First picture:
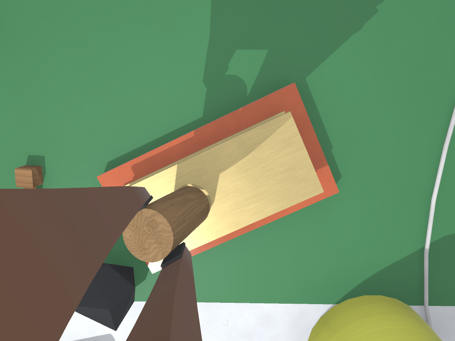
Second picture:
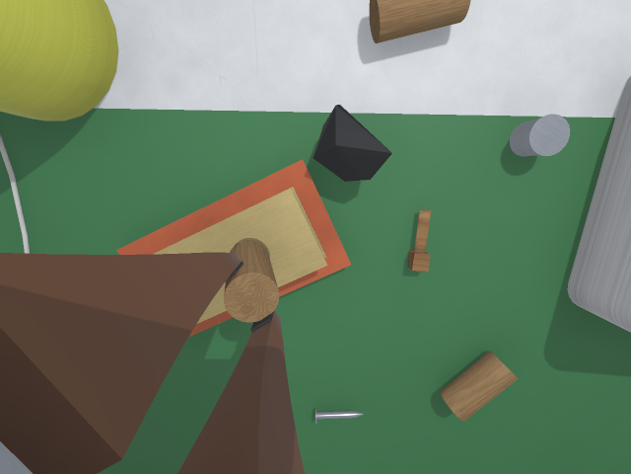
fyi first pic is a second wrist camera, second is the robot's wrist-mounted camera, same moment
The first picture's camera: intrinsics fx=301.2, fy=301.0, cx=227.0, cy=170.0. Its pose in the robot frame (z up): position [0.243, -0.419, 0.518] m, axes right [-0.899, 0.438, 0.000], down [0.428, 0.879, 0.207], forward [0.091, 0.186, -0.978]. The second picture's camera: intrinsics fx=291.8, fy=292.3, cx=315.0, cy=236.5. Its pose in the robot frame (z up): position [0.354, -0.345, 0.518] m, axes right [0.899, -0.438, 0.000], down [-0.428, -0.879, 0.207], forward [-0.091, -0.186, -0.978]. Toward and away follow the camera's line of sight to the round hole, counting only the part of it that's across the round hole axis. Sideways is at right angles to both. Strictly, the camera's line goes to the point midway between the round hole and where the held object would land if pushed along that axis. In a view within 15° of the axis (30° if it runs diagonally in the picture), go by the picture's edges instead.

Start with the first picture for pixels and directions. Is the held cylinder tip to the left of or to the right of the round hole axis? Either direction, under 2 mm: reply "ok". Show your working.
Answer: Leading end at (190, 206), round hole at (191, 203)
Gap along the axis ≈ 5.1 mm
Pushed straight in, it lands at (191, 203)
Its miss has a component of 0.0 px right
Scale that way ≈ 1.53 px/mm
Offset = 0.0 / 1.53 = 0.0 mm
Final answer: ok
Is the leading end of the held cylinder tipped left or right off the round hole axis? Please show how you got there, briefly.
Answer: Leading end at (190, 206)
50 mm back along its center line: (152, 232)
If it were straight, that would be at (177, 239)
The difference has a component of 26.1 px left
At about 2.11 px/mm, that's 26.1 / 2.11 = 12.4 mm
Its back end leans asin(12.4 / 50) = 14° that way, so its leading end points right
Final answer: Right
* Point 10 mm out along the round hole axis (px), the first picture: (189, 208)
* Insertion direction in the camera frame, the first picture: [0.00, -0.21, 0.98]
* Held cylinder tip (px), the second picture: (248, 259)
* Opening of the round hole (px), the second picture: (250, 256)
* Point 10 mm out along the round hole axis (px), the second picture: (247, 261)
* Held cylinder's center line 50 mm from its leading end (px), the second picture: (251, 293)
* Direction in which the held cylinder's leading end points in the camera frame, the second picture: [-0.24, -0.27, 0.93]
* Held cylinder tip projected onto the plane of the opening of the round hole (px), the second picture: (250, 256)
